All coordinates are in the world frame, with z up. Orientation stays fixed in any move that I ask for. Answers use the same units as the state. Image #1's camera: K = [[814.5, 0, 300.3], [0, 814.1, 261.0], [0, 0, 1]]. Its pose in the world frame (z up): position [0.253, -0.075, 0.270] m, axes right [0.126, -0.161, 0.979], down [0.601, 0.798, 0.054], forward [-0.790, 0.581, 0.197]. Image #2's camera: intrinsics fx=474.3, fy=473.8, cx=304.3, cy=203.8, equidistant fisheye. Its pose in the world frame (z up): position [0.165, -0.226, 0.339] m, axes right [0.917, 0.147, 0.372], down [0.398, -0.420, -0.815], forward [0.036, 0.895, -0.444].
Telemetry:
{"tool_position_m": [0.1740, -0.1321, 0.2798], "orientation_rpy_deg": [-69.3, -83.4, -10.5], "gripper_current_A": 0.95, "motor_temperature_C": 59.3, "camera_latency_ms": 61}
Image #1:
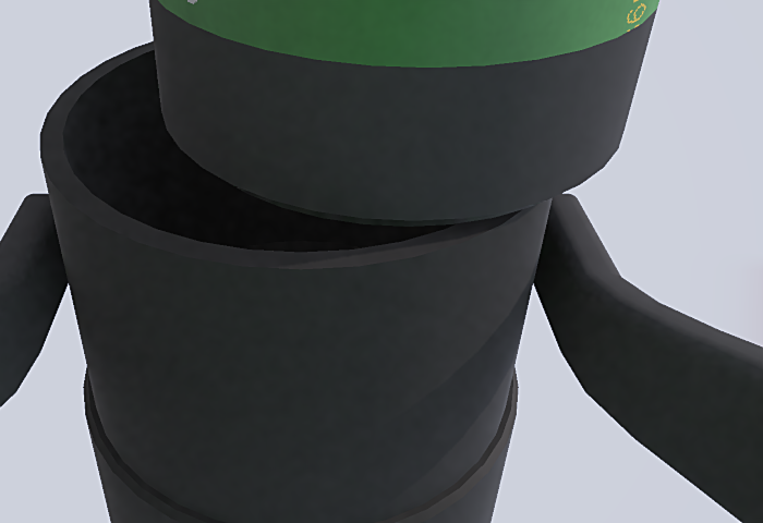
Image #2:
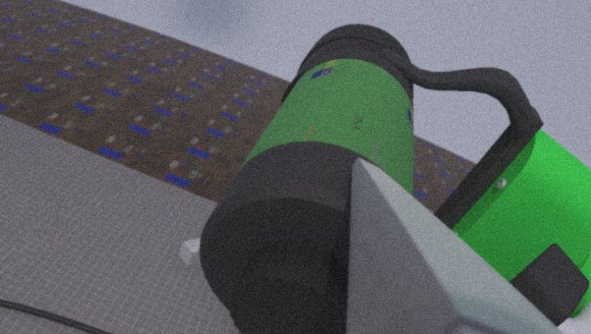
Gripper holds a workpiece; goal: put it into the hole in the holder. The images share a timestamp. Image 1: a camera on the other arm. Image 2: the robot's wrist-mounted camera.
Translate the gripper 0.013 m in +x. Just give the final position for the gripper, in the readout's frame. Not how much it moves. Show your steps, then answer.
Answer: Now at [0.1740, -0.1321, 0.2798]
Move by [0.0130, 0.0000, 0.0000]
x: 0.1740 + 0.0130 = 0.1870
y: -0.1321 + 0.0000 = -0.1321
z: 0.2798 + 0.0000 = 0.2798
=> [0.1870, -0.1321, 0.2798]
